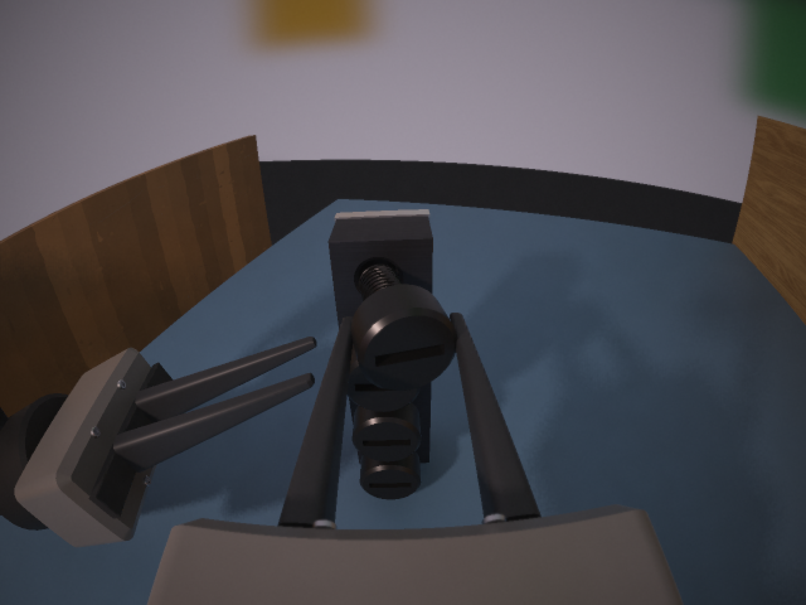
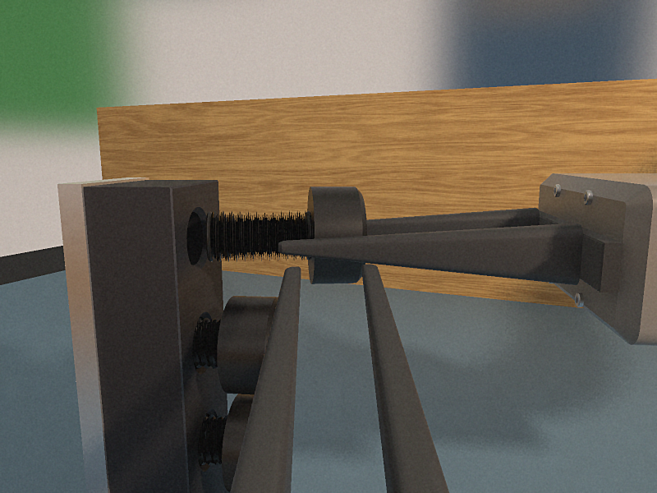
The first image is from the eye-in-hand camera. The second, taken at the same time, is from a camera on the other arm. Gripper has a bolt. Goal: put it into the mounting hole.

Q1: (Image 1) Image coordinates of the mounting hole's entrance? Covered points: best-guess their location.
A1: [378, 279]
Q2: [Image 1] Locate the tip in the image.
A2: [378, 281]
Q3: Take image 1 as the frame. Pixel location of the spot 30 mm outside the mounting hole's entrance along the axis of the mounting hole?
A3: [376, 312]
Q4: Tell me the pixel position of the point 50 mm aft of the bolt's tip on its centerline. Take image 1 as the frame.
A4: [404, 342]
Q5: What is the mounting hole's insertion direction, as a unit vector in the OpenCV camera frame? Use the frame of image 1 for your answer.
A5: [-0.02, -0.51, 0.86]
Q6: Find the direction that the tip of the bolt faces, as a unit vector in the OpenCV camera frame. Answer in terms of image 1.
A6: [-0.25, -0.50, 0.83]
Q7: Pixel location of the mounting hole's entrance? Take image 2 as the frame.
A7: [198, 238]
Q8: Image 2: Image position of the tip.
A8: [208, 236]
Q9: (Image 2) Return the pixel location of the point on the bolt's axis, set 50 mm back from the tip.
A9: [338, 235]
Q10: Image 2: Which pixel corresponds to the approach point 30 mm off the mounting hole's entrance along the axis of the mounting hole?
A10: [275, 239]
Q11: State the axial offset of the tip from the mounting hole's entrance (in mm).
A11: 3.8 mm
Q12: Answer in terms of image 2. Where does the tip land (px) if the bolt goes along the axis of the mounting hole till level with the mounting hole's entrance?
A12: [198, 236]
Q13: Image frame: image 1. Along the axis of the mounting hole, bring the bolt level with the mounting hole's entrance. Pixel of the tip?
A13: [378, 278]
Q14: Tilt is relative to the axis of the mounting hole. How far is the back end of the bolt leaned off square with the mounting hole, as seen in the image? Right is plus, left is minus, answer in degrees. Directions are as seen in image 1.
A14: 13.2°
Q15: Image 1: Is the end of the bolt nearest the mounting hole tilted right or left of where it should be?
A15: left
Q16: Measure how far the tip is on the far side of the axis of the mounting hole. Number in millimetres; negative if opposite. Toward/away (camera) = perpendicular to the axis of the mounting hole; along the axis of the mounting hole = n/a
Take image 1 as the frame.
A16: -0.9
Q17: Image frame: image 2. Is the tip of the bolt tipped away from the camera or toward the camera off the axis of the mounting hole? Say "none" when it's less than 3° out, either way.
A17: Toward
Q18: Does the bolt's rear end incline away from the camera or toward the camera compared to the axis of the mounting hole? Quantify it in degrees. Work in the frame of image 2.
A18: Away, 13.1°
